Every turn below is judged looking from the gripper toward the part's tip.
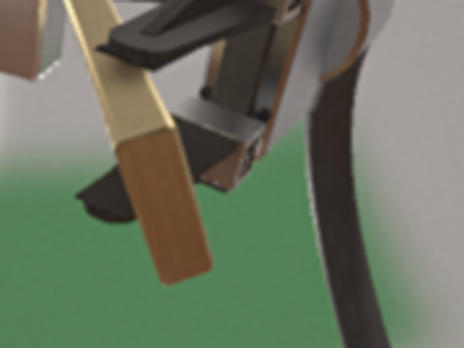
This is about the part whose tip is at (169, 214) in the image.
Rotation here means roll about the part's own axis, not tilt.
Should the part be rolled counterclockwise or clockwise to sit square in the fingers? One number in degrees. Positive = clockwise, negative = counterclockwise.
-25
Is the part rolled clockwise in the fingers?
yes
